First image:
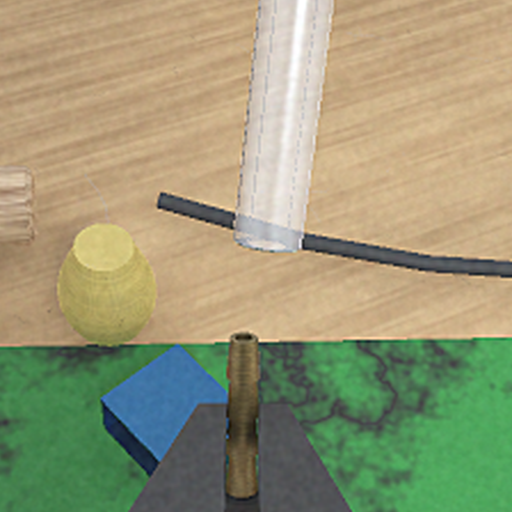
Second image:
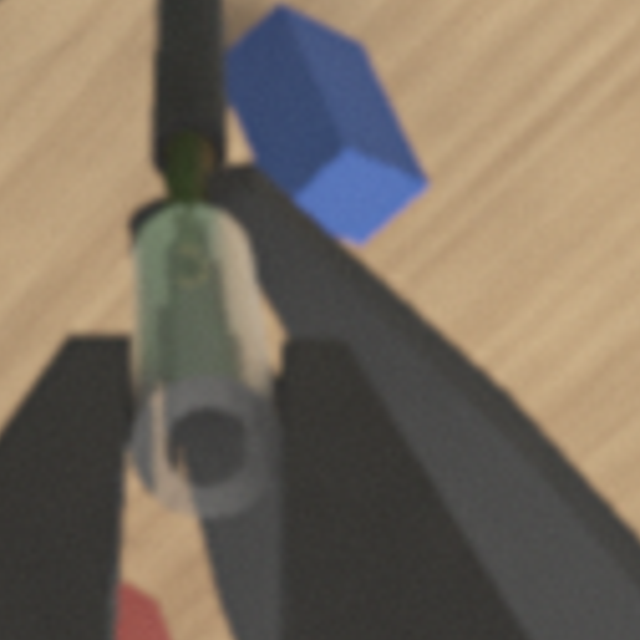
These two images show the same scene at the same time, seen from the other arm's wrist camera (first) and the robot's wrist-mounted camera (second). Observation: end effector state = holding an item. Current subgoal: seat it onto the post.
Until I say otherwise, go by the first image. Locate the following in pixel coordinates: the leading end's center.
(266, 244)
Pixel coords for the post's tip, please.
(243, 337)
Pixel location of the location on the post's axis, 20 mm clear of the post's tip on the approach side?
(245, 205)
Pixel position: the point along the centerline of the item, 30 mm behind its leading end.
(293, 28)
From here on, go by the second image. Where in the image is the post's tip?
(188, 266)
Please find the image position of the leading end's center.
(191, 261)
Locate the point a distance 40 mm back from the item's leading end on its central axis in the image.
(205, 422)
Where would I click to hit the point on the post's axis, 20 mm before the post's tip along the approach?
(187, 370)
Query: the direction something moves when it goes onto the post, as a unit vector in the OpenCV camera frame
[-0.07, -0.45, 0.89]
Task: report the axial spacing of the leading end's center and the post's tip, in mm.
12.4 mm
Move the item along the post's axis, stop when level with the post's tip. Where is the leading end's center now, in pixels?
(191, 202)
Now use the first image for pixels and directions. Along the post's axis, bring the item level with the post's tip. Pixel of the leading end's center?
(265, 322)
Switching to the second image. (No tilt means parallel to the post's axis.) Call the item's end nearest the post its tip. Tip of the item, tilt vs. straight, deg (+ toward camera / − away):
-9°
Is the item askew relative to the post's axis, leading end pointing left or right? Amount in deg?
Left, 1°
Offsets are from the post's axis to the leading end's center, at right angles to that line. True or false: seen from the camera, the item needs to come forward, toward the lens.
False
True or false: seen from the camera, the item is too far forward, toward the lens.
True
